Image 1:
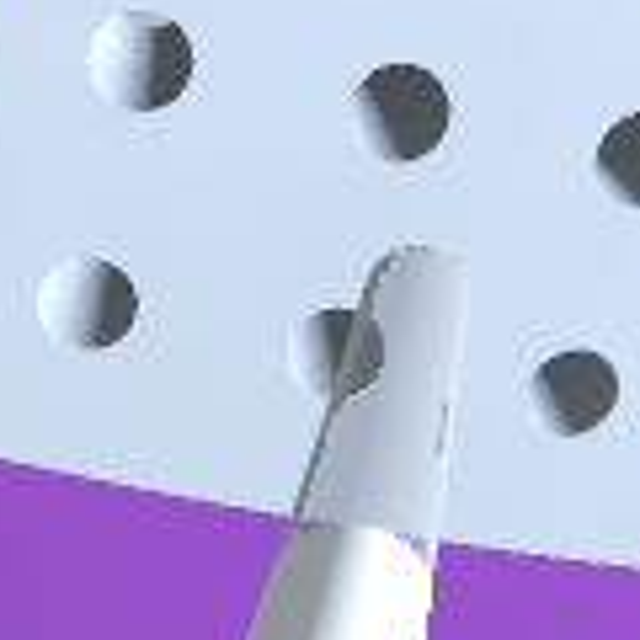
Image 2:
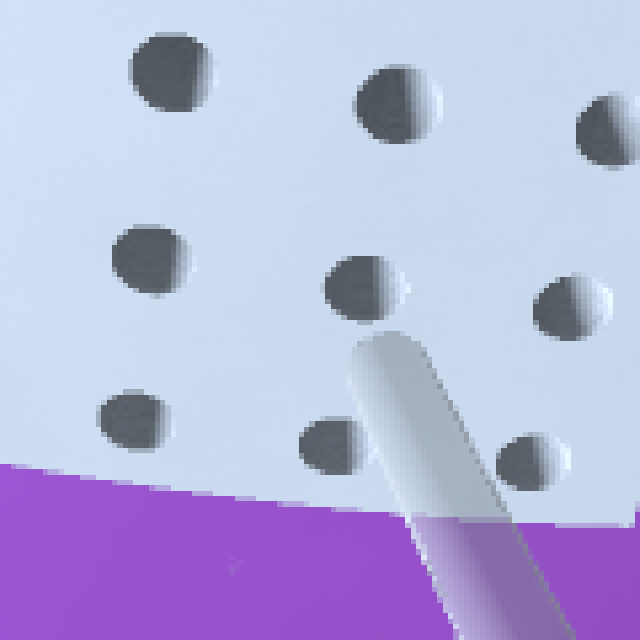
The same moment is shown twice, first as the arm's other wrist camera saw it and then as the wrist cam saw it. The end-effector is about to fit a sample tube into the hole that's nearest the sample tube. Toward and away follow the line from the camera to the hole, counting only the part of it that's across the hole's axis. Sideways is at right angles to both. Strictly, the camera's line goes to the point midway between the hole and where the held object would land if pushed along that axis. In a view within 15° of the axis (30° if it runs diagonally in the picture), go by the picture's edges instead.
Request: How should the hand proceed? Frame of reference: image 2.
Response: Swing the sample tube's tail end 12.1 degrees to the left, pivoting on its tip. Move the sample tube 1 mm to the left and 8 mm away from the viewer. Then slide it straight in.
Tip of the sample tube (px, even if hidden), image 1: (418, 291)
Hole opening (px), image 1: (399, 113)
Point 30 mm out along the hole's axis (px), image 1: (454, 216)
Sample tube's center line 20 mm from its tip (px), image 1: (394, 399)
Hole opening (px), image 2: (365, 288)
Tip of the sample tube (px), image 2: (384, 363)
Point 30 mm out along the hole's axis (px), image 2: (377, 459)
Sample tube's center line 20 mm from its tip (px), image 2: (444, 492)
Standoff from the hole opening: 24 mm
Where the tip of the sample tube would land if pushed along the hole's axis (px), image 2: (374, 230)
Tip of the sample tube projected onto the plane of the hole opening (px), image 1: (380, 196)
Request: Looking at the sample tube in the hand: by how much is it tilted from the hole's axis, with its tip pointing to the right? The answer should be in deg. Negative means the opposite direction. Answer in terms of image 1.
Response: 11.0
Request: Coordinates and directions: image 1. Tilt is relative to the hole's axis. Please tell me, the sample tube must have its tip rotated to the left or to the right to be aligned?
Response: To the left.
